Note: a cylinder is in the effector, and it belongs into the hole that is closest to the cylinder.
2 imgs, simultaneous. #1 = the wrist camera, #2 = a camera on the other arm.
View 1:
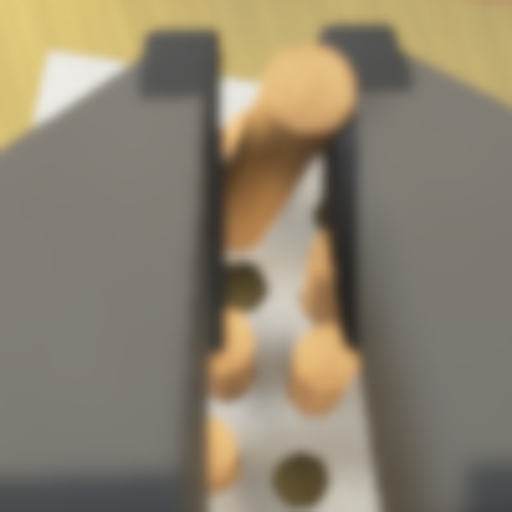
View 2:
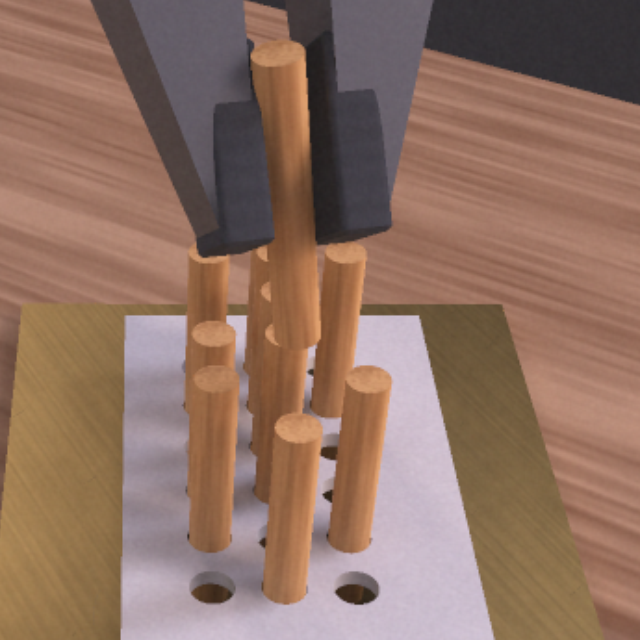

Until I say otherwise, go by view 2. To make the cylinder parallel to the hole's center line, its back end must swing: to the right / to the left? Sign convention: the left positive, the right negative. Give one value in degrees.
-6.9
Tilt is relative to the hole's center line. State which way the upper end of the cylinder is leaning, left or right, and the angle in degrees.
Left, 6.9 degrees
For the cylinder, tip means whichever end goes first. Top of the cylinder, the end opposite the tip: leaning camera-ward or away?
Camera-ward
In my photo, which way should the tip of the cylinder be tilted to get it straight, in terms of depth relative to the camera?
Toward the camera
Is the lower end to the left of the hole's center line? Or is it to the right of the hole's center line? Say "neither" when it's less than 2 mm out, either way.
neither
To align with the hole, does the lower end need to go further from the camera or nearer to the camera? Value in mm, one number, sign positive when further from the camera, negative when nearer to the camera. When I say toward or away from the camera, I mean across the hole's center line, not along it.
0.0
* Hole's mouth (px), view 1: [241, 286]
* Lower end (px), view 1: [236, 219]
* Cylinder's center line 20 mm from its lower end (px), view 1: [269, 159]
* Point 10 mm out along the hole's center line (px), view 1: [240, 270]
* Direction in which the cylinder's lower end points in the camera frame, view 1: [-0.13, 0.32, 0.94]
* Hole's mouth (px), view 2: [279, 537]
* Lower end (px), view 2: [297, 335]
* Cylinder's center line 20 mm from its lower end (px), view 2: [287, 194]
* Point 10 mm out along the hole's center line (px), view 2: [284, 481]
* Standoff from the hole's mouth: 33.5 mm
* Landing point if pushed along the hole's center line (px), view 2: [280, 537]
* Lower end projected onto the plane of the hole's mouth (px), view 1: [240, 286]
